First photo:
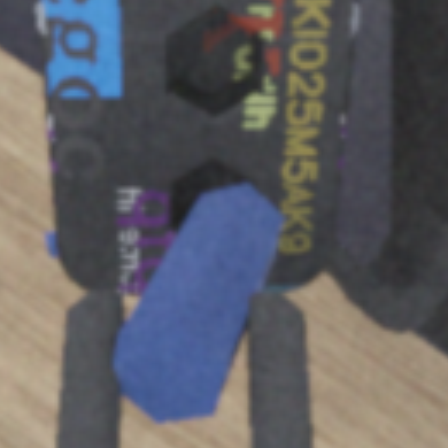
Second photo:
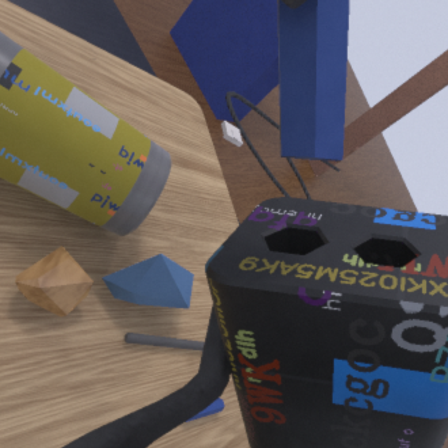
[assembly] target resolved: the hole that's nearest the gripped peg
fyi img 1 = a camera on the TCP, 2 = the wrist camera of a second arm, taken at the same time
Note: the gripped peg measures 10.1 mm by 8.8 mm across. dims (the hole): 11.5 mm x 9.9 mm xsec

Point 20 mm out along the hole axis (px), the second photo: (287, 108)
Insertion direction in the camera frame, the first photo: [-0.08, -0.54, 0.84]
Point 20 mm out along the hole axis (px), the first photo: (230, 285)
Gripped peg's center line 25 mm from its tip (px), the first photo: (175, 358)
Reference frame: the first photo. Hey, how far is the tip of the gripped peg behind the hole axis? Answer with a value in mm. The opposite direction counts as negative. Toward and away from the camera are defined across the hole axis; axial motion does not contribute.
-3.2
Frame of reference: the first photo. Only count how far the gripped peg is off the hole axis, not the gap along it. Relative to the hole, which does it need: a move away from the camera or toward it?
away
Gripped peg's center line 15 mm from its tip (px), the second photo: (312, 33)
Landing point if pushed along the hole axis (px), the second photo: (312, 243)
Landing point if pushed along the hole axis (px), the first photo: (224, 179)
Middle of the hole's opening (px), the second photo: (294, 238)
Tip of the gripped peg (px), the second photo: (310, 158)
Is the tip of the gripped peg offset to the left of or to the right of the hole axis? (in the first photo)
Right
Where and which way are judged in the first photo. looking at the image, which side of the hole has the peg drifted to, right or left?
right
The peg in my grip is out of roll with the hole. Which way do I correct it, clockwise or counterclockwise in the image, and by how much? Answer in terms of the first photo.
Counterclockwise, by 9.9°.
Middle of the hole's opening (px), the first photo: (213, 209)
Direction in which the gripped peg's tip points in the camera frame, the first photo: [0.23, -0.56, 0.80]
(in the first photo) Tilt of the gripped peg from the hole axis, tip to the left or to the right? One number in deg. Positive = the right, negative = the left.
17.9
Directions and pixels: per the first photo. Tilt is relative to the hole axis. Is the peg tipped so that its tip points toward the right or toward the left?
Its tip points toward the right.
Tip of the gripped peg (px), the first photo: (237, 227)
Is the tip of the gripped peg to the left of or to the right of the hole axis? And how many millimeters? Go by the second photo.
Right, 3.1 mm
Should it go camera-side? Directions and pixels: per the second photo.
No.
